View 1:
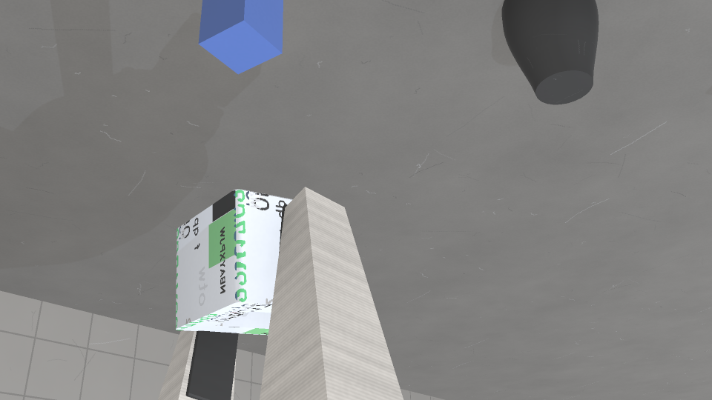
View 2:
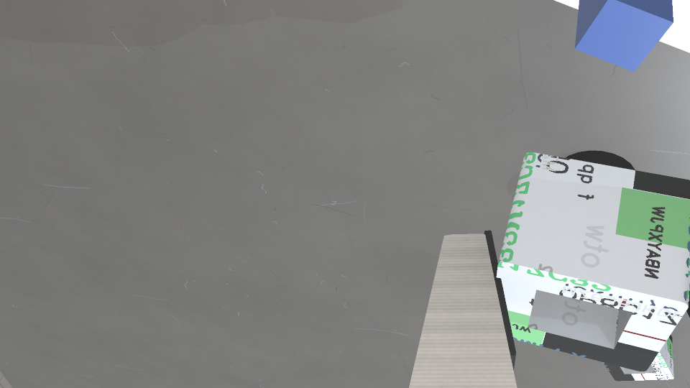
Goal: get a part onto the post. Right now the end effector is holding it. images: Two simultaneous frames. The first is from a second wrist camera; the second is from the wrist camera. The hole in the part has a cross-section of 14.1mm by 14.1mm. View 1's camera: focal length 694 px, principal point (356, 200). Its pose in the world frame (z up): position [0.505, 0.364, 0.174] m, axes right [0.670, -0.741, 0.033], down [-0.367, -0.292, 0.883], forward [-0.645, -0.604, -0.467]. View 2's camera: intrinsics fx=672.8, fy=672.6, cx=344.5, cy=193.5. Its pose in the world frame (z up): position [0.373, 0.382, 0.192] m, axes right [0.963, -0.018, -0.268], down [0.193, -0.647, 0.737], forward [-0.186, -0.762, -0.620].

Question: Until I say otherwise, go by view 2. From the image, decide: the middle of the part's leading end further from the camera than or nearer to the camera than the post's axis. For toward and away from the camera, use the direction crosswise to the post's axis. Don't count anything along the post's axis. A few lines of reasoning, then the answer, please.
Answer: View 2: leading end at (594, 210), post at (622, 36)
View 1: leading end at (260, 219), post at (240, 48)
Let g be the gap along the axis, d the offset away from view 2's camera, and s the offset to the right in view 2
s ≈ -3.8 mm
In view 2 it looks 29.7 mm out along the axis: 0.58 g + 0.82 d + 0.02 s = 29.7
In view 1 it looks 6.1 mm across the axis (right is positive): 0.95 d + 0.31 s = 6.1
Solving: g = 40.5 mm, d = 7.7 mm
Final answer: Further

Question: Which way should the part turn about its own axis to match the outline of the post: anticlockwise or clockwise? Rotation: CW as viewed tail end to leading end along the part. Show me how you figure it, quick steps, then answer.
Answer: Across its leading end, its midline runs from (518, 195) to (675, 226)
Matched to the post, that would run from (525, 181) to (664, 238)
So it's rolled about 19° anticlockwise
Final answer: Clockwise

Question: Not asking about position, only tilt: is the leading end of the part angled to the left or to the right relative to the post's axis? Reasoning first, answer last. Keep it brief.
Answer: Leading end at (594, 210)
20 mm back along its center line: (578, 310)
If it were straight, that would be at (589, 305)
The difference has a component of 11.6 px to the left
At about 6.67 px/mm, that's 11.6 / 6.67 = 1.7 mm
Its tail end leans asin(1.7 / 20) = 5° that way, so its leading end points to the right
Final answer: Right

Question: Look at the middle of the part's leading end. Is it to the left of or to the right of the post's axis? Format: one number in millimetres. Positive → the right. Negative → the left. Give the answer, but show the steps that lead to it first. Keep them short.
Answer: Leading end at (594, 210), post at (622, 36)
Gap along the axis ≈ 40.8 mm
Pushed straight on, it lands at (601, 66)
Its miss has a component of 19.4 px to the left
Scale that way ≈ 5.14 px/mm
Offset = 19.4 / 5.14 = 3.8 mm
Final answer: -3.8

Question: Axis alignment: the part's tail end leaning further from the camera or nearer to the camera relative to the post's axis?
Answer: Further
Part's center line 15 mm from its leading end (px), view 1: (262, 287)
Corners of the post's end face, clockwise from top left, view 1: (198, 43), (243, 20), (282, 53), (238, 74)
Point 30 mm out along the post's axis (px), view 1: (234, 159)
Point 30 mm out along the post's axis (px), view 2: (620, 136)
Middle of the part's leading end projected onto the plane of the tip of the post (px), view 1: (265, 67)

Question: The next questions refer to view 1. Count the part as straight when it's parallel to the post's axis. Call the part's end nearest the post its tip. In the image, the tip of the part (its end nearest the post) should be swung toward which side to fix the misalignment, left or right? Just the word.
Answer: right

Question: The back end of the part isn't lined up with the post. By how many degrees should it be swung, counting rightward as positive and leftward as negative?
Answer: -4°

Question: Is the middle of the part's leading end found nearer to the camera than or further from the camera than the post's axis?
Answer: Further

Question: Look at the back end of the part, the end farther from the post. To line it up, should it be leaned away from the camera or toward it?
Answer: Toward it

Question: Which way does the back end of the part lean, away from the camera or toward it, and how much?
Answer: Away from the camera, 7 degrees.
